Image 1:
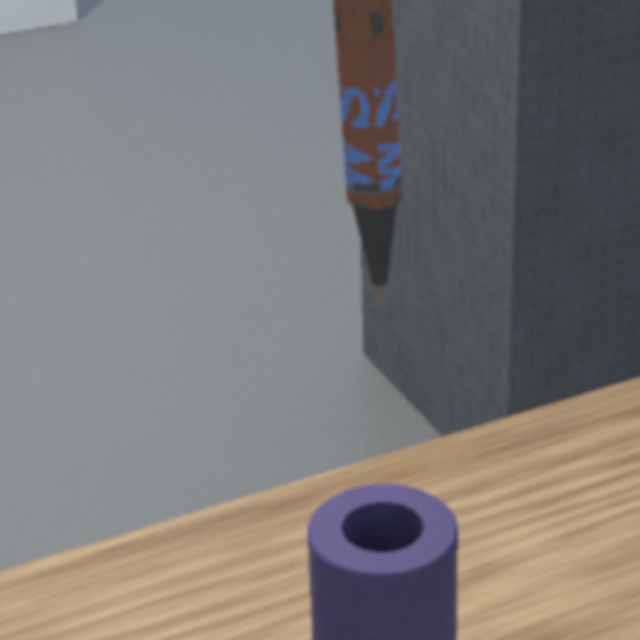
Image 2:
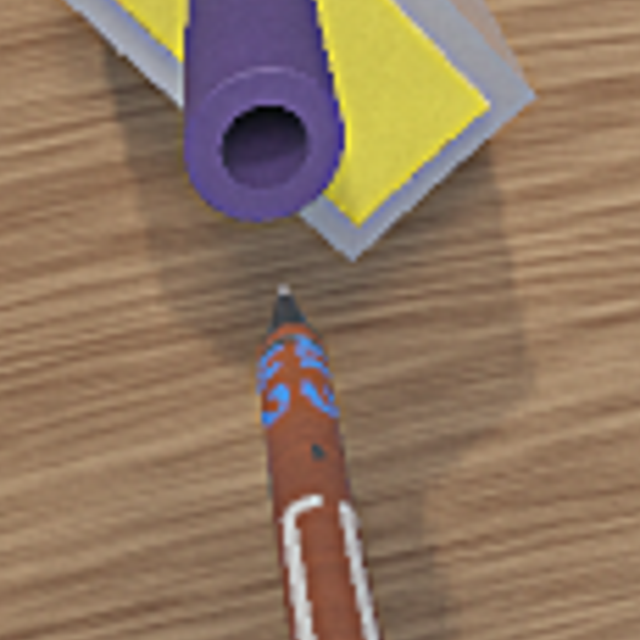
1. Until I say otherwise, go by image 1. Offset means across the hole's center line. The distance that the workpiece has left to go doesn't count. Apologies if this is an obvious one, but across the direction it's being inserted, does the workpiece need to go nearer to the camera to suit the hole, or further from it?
further
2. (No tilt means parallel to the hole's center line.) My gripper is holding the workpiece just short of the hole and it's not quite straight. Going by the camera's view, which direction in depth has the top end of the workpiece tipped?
Away from the camera
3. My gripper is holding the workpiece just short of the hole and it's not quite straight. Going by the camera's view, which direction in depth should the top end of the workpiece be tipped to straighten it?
Toward the camera
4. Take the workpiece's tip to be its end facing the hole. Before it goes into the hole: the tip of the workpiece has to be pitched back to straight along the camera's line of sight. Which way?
Away from the lens
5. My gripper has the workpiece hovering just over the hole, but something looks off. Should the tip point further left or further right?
Further left.
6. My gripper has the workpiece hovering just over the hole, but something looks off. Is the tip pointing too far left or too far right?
Too far right.
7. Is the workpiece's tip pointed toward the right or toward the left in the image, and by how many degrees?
Toward the right, 2°
